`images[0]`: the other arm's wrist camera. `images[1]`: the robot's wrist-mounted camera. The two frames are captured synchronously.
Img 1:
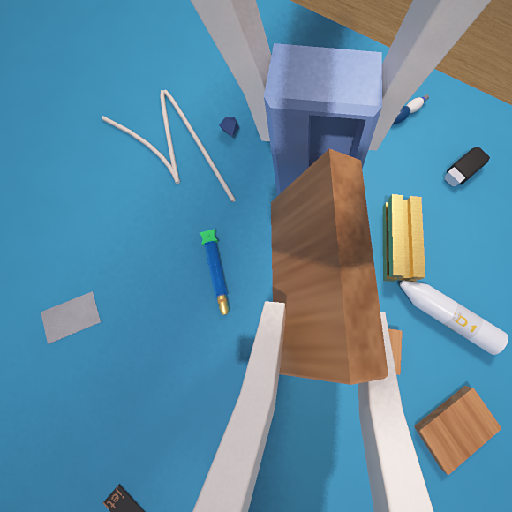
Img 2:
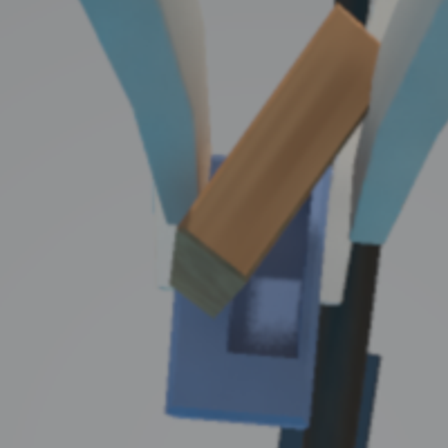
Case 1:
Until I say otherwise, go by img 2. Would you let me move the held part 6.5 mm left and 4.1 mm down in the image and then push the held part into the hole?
Not yet. That move goes the wrong way. Swing the held part's back end 8° left and 5° up in the image, pivoting on its tip. Twist it 31° counterclockwise, as seen from its back end. Shift the held part 6.5 mm right and 4.1 mm down in the image. Then slide it straight in.
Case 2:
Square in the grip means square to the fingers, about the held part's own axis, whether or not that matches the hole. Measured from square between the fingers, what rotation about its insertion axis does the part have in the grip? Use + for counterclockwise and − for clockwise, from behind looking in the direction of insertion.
-32°
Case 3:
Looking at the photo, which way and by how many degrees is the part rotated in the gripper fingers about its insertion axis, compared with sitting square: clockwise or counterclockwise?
clockwise, 32°
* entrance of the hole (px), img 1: (330, 162)
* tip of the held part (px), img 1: (310, 181)
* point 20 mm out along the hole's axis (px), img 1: (327, 209)
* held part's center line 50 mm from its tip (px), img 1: (320, 330)
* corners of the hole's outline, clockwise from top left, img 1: (309, 114), (366, 119), (345, 195), (306, 191)
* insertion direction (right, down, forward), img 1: [0.08, -0.93, 0.37]
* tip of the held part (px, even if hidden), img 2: (241, 232)
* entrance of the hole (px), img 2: (269, 264)
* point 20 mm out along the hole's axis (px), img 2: (271, 241)
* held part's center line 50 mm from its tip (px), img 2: (277, 169)
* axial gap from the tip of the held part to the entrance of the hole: 11.8 mm
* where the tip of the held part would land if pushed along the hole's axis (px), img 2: (242, 247)
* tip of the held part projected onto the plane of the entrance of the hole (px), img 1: (313, 154)
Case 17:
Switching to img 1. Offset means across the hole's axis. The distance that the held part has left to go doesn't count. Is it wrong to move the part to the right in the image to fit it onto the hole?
No
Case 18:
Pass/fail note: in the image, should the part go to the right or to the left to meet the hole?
To the right
